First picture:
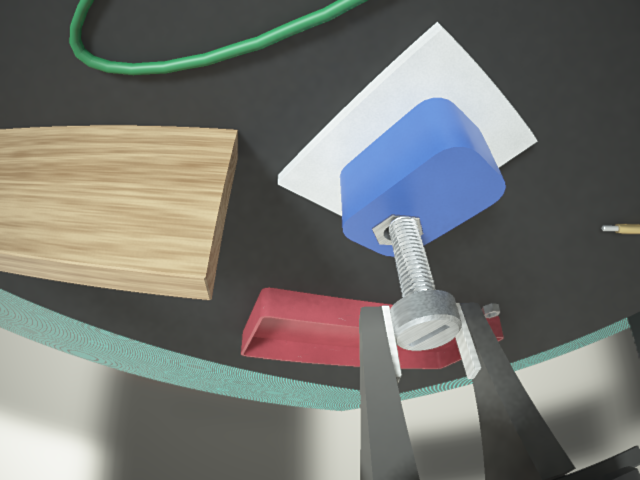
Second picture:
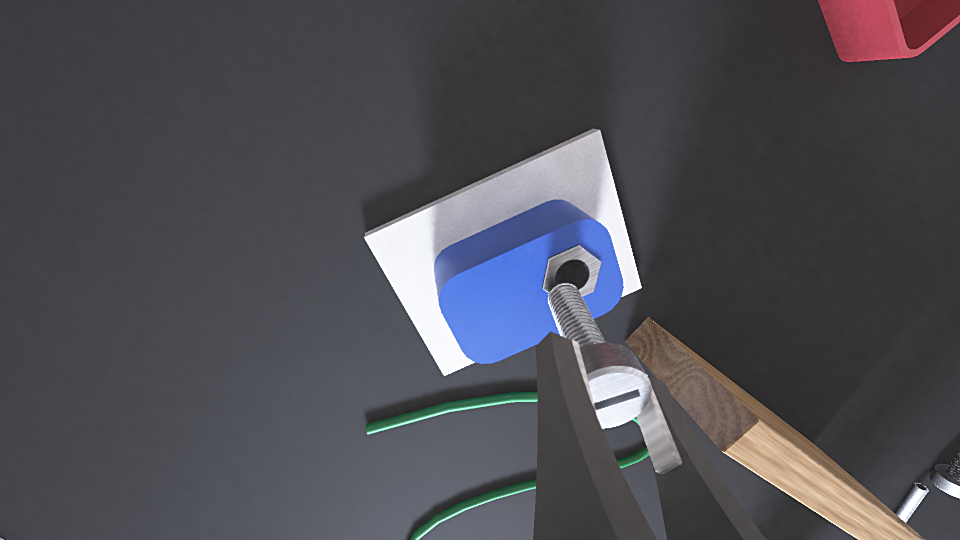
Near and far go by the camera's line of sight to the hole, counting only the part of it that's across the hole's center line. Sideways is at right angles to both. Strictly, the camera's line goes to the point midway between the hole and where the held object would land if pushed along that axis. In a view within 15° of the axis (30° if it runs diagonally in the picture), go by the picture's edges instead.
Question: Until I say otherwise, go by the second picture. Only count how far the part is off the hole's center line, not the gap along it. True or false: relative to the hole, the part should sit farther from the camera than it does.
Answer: False
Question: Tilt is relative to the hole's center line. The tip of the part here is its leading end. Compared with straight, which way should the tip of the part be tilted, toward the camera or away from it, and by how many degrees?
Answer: Away from the camera, 2°
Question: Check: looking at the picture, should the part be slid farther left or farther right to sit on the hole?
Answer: Farther right
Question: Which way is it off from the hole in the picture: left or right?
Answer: Left
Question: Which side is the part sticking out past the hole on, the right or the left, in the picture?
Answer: left
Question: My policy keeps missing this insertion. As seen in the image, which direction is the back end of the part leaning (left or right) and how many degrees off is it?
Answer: Left, 8 degrees
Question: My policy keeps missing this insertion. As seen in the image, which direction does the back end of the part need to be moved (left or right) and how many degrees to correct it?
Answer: Right, 8 degrees
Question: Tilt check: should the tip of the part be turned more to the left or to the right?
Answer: left
